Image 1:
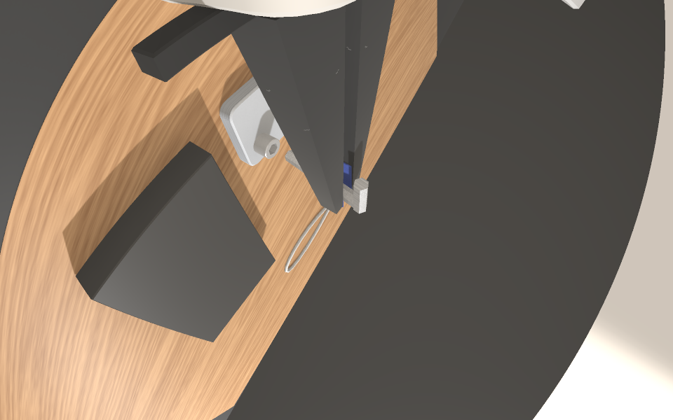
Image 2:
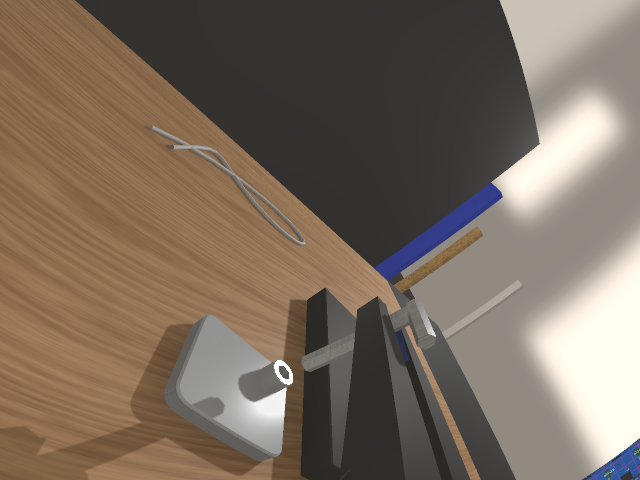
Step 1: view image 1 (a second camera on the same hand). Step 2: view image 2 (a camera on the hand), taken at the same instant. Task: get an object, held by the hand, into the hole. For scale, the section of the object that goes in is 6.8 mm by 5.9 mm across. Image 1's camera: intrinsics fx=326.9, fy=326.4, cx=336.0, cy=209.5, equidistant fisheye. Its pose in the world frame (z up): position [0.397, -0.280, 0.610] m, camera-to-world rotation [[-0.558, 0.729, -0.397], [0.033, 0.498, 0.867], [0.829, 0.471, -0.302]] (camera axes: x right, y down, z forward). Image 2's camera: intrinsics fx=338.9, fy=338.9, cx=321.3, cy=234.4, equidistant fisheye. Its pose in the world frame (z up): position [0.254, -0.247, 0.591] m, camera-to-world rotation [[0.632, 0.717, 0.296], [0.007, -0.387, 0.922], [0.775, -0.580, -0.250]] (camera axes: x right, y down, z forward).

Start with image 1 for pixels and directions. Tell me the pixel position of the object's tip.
(288, 154)

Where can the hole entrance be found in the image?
(273, 149)

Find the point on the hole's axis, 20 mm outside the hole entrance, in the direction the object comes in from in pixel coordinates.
(302, 164)

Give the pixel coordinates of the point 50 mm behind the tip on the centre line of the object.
(364, 207)

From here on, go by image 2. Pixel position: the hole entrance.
(284, 372)

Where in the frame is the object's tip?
(305, 364)

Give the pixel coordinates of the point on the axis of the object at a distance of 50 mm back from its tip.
(422, 308)

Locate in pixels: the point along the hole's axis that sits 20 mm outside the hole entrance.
(321, 350)

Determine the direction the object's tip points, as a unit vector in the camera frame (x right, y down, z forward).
[-0.84, 0.49, 0.21]

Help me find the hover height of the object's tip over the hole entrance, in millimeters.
12 mm

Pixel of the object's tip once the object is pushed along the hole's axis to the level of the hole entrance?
(283, 376)

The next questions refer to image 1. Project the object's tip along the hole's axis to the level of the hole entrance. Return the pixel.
(272, 145)

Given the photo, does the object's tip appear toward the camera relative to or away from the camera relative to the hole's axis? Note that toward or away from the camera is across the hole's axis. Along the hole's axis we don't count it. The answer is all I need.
Toward

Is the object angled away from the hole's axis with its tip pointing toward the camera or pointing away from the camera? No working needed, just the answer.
Away

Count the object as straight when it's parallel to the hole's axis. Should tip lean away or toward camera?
toward

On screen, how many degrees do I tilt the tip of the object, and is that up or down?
6°, down

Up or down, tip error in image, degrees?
Up 6°
